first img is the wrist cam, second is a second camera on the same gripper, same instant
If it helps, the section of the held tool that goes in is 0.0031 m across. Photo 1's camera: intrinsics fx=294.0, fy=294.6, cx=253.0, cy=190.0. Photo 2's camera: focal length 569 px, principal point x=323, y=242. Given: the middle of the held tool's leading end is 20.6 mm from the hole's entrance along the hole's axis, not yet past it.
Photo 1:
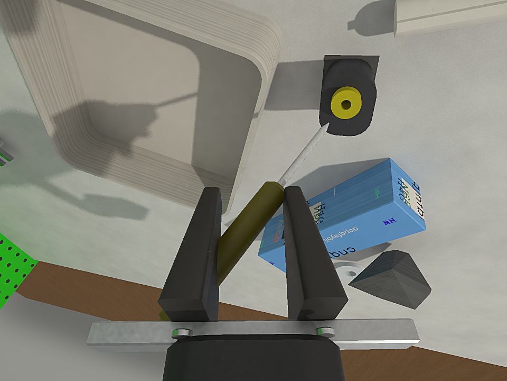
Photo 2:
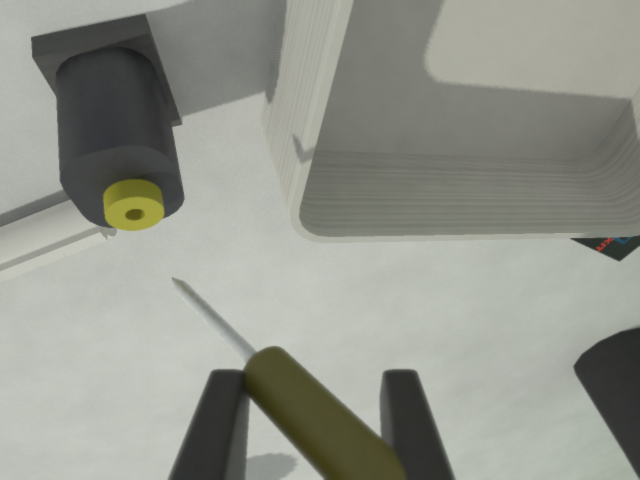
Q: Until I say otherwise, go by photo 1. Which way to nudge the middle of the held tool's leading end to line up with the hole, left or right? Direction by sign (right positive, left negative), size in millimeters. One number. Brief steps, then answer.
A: Tip at x=328, y=122, hole at x=345, y=105
Gap along the axis ≈ 20.6 mm
Pushed straight in, it lands at x=331, y=105
Its miss has a component of 14.6 px left
Scale that way ≈ 2.16 px/mm
Offset = 14.6 / 2.16 = 6.8 mm
Answer: 6.8

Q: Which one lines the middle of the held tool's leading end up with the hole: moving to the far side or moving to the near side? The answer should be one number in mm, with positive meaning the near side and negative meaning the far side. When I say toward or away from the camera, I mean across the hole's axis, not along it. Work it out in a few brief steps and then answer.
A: Photo 1: tip at x=328, y=122, hole at x=345, y=105
Photo 2: tip at x=172, y=278, hole at x=135, y=214
Let g be the gap along the axis, d the offset away from photo 1's camera, and s the offset to the right in photo 1
s ≈ -6.7 mm
In photo 1 it looks 7.0 mm out along the axis: 0.34 g + 0.94 d + 0.06 s = 7.0
In photo 2 it looks 15.2 mm out along the axis: 0.81 g - 0.57 d + 0.17 s = 15.2
Solving: g = 20.5 mm, d = 0.5 mm
Answer: 0.5

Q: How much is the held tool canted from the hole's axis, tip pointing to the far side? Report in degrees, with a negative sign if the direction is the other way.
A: -24

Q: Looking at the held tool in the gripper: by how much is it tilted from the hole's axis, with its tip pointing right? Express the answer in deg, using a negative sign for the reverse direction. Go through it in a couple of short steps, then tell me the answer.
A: Tip at x=328, y=122
50 mm back along its center line: x=259, y=211
If it were straight, that would be at x=319, y=190
The difference has a component of 65.0 px left
At about 2.96 px/mm, that's 65.0 / 2.96 = 22.0 mm
Its tail end leans asin(22.0 / 50) = 26° that way, so its tip points right
Answer: 26
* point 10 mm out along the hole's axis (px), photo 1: x=345, y=112
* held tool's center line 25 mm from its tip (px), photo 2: x=225, y=331
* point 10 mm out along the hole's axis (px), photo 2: x=139, y=248
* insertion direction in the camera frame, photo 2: [-0.26, -0.83, 0.50]
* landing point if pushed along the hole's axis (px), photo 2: x=161, y=206

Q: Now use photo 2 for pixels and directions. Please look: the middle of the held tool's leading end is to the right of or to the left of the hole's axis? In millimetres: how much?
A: 6.4 mm right

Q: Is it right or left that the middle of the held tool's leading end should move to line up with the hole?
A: left

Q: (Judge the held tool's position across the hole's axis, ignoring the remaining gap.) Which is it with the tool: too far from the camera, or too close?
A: Too close to the camera, 2.1 mm.

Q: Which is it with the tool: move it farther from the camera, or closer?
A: Move it farther from the camera, 2.1 mm.
